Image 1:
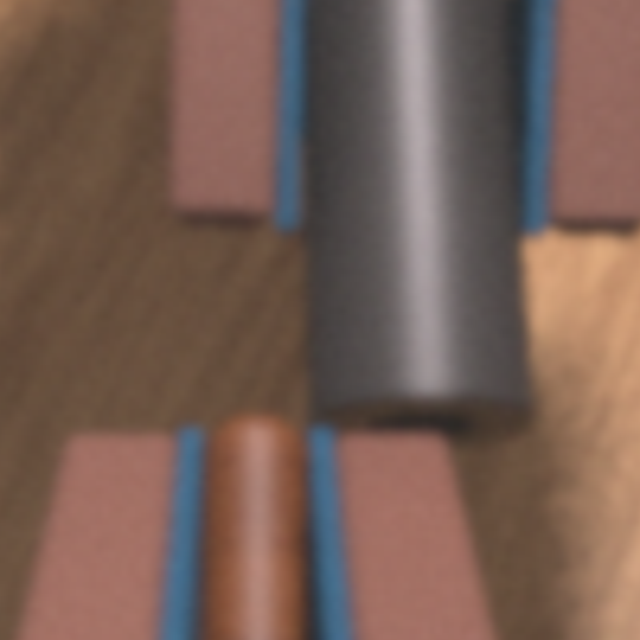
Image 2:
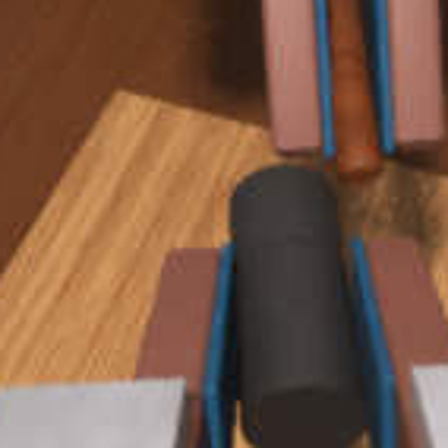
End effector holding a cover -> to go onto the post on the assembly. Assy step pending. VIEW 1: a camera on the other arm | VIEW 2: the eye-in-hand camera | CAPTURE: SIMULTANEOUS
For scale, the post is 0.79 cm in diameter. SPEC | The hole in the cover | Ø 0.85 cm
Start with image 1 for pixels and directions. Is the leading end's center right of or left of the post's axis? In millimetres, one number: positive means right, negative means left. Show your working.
Leading end at (421, 426), post at (255, 429)
Gap along the axis ≈ 1.7 mm
Pushed straight on, it lands at (421, 446)
Its miss has a component of 165.6 px right
Scale that way ≈ 13.39 px/mm
Offset = 165.6 / 13.39 = 12.4 mm
Answer: +12.4

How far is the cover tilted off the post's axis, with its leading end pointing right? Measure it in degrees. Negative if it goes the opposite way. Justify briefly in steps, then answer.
Leading end at (421, 426)
30 mm back along its center line: (405, 65)
If it were straight, that would be at (407, 97)
The difference has a component of 3.3 px left
At about 12.29 px/mm, that's 3.3 / 12.29 = 0.3 mm
Its back end leans asin(0.3 / 30) = 1° that way, so its leading end points right
Answer: +1

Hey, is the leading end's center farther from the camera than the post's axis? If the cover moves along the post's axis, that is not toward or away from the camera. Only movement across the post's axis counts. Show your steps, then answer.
Image 1: leading end at (421, 426), post at (255, 429)
Image 2: leading end at (282, 203), post at (360, 177)
Let g be the gap along the axis, d the offset away from image 1's camera, and s the offset to the right in image 1
s ≈ 12.4 mm
In image 1 it looks 0.2 mm out along the axis: 0.91 g - 0.42 d + 0.02 s = 0.2
In image 2 it looks 2.4 mm out along the axis: 0.8 g + 0.6 d - 0.1 s = 2.4
Solving: g = 1.7 mm, d = 3.8 mm
Answer: Yes

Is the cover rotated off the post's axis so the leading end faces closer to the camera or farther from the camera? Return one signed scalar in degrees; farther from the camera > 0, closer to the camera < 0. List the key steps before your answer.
Leading end at (421, 426)
30 mm back along its center line: (405, 65)
If it were straight, that would be at (407, 97)
The difference has a component of 36.7 px closer to the camera
At about 6.99 px/mm, that's 36.7 / 6.99 = 5.3 mm
Its back end leans asin(5.3 / 30) = 10° that way, so its leading end points farther from the camera
Answer: +10
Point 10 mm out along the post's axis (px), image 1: (255, 309)
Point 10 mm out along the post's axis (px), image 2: (367, 229)
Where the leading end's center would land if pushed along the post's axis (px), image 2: (281, 195)
